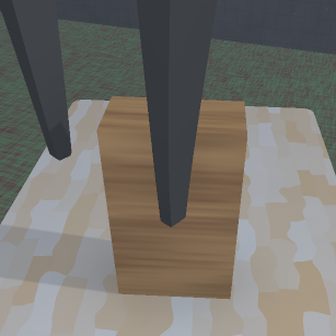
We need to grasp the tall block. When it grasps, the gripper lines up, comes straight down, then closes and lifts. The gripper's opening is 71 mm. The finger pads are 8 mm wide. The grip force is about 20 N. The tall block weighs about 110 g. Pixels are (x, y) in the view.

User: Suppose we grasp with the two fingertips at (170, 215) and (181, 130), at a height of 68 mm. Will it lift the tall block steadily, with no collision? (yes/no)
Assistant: yes
